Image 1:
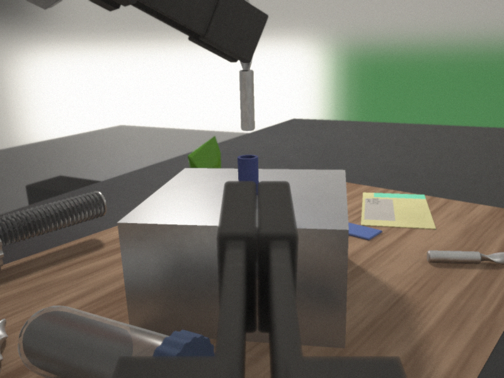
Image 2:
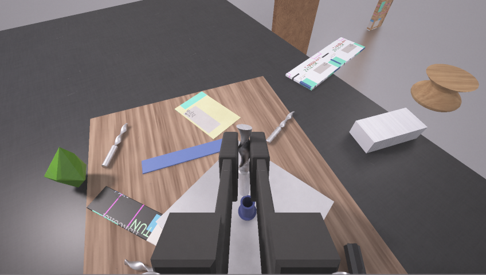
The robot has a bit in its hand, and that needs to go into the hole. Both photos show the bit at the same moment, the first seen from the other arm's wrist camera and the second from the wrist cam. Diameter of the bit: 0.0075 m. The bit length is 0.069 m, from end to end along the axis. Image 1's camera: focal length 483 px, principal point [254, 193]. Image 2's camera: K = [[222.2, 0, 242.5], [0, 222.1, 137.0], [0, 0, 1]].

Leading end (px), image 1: [248, 130]
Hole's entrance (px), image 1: [247, 156]
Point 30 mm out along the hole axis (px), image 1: [245, 99]
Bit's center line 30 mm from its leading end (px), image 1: [246, 71]
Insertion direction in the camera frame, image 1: [0.03, 0.96, 0.29]
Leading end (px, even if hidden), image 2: [244, 191]
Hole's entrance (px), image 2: [247, 202]
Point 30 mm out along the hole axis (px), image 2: [248, 183]
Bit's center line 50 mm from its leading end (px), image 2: [244, 150]
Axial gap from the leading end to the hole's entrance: 1.4 cm
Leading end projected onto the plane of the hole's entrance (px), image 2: [244, 199]
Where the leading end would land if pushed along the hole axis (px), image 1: [248, 155]
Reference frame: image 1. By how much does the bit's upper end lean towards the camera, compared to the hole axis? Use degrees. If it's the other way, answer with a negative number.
0
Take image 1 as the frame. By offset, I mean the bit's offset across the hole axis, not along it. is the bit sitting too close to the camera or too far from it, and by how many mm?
too far from the camera, 3 mm
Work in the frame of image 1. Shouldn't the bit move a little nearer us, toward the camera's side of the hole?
Yes
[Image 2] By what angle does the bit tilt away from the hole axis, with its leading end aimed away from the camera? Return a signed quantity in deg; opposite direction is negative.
0
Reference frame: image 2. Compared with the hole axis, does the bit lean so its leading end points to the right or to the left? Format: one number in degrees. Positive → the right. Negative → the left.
0
